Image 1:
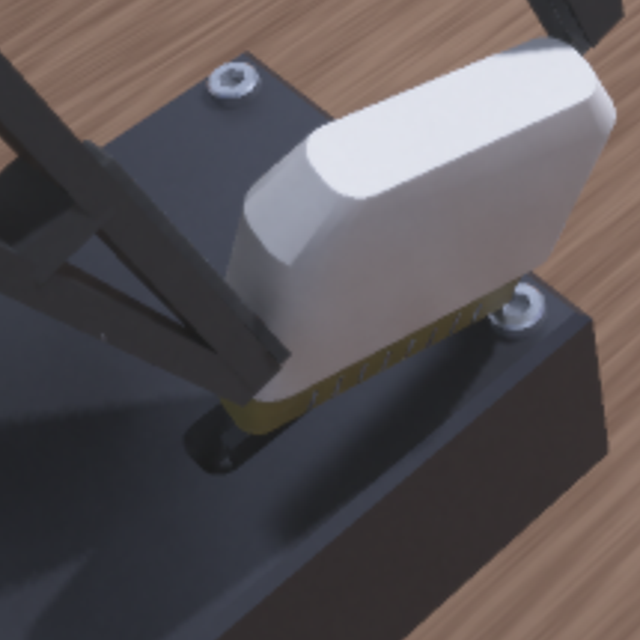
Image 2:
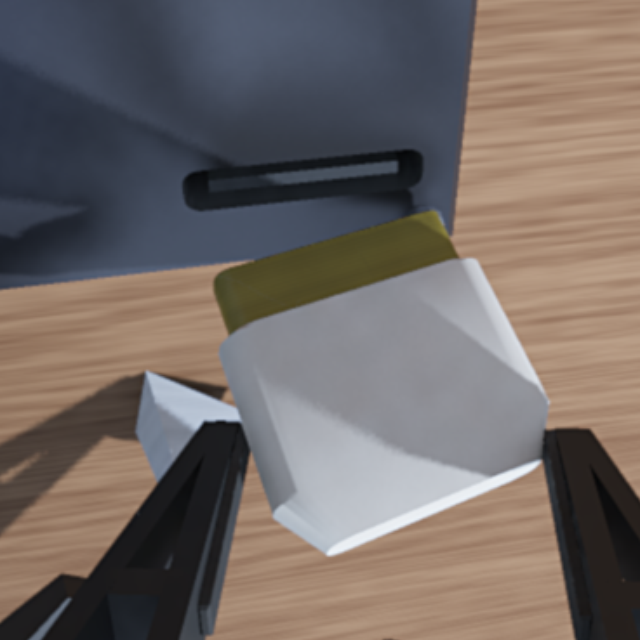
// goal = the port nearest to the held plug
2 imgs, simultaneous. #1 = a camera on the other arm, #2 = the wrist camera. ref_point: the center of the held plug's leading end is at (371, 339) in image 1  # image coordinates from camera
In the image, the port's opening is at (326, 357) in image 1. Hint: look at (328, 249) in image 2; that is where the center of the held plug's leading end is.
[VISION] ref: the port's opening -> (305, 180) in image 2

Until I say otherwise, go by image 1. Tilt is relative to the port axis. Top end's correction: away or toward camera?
away
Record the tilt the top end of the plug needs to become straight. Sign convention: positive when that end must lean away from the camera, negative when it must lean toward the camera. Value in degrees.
10°
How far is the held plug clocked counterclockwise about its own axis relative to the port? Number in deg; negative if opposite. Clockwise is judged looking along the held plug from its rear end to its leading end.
-4
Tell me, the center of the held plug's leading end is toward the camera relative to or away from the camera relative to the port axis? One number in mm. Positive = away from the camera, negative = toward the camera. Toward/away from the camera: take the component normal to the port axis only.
-5.1
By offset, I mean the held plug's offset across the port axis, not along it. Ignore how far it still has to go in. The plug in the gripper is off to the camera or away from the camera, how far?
To the camera, 5.1 mm.
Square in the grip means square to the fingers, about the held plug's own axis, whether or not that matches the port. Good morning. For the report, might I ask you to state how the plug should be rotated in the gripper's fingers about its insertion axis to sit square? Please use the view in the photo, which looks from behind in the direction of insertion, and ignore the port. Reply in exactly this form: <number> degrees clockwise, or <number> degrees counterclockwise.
12 degrees counterclockwise
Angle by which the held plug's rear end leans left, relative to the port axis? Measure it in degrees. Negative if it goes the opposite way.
-19
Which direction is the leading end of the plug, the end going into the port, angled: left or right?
left
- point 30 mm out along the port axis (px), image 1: (264, 165)
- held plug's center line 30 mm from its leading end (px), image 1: (442, 155)
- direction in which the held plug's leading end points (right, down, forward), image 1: [-0.31, 0.62, 0.72]
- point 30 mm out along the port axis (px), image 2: (337, 357)
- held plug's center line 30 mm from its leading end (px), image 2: (417, 458)
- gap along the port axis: 7.3 mm
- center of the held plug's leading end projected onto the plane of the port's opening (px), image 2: (321, 212)
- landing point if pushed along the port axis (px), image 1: (383, 381)
